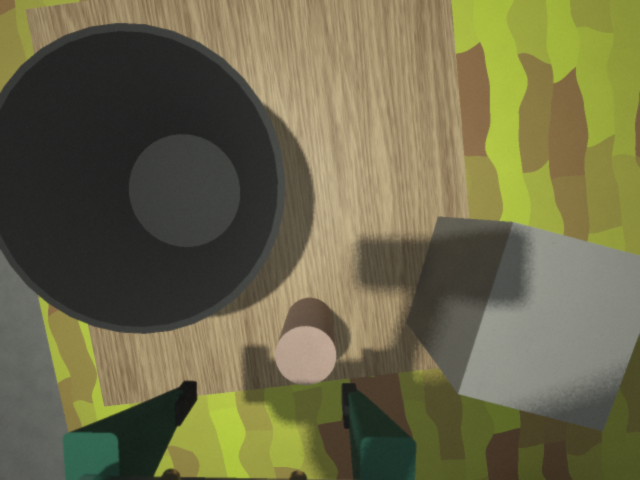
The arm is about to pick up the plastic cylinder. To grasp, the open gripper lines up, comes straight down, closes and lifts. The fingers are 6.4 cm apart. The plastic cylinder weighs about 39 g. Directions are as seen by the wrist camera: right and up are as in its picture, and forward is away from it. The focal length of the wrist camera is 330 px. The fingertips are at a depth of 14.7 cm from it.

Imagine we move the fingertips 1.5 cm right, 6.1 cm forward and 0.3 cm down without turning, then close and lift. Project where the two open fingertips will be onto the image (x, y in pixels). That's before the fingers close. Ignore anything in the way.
(257, 351) and (359, 353)

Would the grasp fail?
No

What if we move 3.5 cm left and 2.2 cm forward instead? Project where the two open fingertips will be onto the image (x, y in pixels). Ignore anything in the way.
(144, 371) and (269, 372)

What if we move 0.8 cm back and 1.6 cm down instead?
(191, 435) and (343, 438)

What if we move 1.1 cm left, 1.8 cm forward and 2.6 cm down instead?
(189, 424) and (317, 426)

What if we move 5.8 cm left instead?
(66, 390) and (210, 392)
